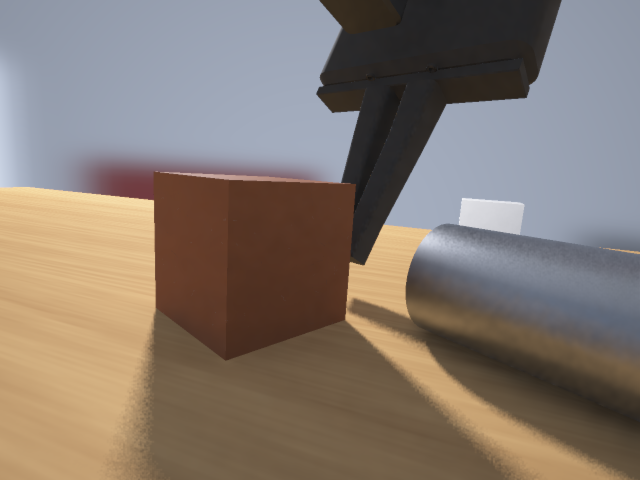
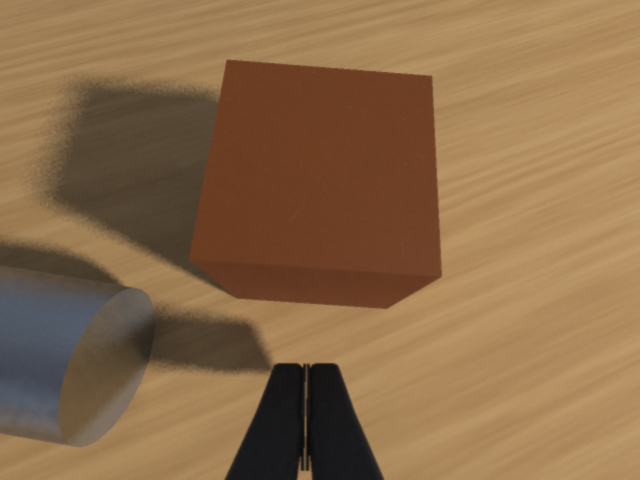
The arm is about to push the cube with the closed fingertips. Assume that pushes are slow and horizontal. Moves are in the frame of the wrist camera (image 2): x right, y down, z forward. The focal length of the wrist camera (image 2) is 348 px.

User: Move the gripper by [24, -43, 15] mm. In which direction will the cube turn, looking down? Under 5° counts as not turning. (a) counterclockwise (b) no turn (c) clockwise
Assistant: a

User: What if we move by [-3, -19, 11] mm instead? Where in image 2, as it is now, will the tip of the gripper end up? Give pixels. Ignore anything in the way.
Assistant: [298, 309]

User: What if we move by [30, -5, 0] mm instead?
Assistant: [417, 368]
